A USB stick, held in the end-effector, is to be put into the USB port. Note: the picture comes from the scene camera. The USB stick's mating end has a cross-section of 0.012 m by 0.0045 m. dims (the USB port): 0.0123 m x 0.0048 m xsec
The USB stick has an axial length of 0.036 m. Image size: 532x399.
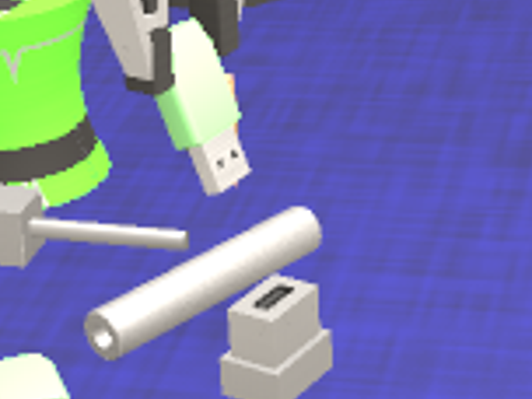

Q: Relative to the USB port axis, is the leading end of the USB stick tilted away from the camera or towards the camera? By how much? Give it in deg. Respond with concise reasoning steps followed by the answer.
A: If it were straight, the USB stick would be seen about 65° from end-on
It's seen about 77° from end-on
Its tail end leans 77 - 65 = 12° away from the camera, so its leading end points towards the camera
=> towards, 12 degrees
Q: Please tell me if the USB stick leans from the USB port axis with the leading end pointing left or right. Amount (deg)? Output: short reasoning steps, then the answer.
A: Leading end at (228, 183)
30 mm back along its center line: (178, 57)
If it were straight, that would be at (220, 56)
The difference has a component of 42.3 px left
At about 4.61 px/mm, that's 42.3 / 4.61 = 9.2 mm
Its tail end leans asin(9.2 / 30) = 18° that way, so its leading end points right
=> right, 18 degrees
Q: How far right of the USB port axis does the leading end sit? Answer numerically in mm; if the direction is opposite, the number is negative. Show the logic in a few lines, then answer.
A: Leading end at (228, 183), USB port at (273, 297)
Gap along the axis ≈ 34.3 mm
Pushed straight in, it lands at (237, 317)
Its miss has a component of 36.4 px left
Scale that way ≈ 4.23 px/mm
Offset = 36.4 / 4.23 = 8.6 mm
=> -8.6
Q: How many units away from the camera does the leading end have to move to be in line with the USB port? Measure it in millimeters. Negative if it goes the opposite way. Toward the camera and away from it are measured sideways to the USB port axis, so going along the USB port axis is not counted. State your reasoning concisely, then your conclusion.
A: Leading end at (228, 183), USB port at (273, 297)
Gap along the axis ≈ 34.3 mm
Pushed straight in, it lands at (237, 317)
Its miss has a component of 17.9 px towards the camera
Scale that way ≈ 2.04 px/mm
Offset = 17.9 / 2.04 = 8.8 mm
=> 8.8
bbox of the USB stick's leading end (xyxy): [206, 171, 251, 195]
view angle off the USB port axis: 61 degrees
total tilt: 21 degrees
